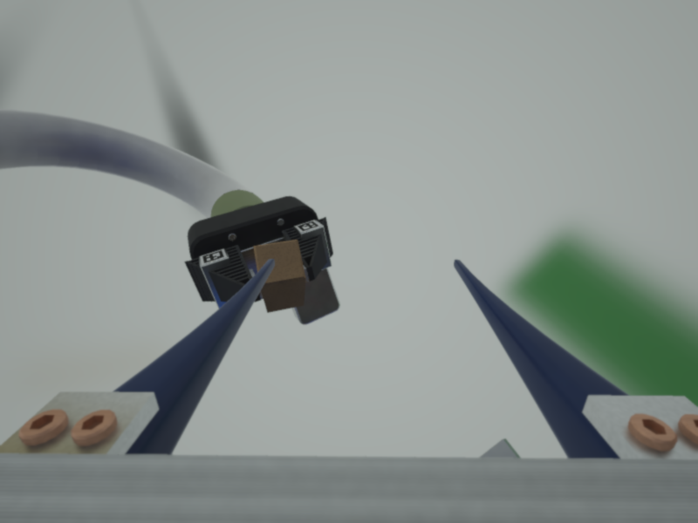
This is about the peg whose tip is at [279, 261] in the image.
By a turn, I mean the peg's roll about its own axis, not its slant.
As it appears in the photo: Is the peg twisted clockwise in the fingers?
yes
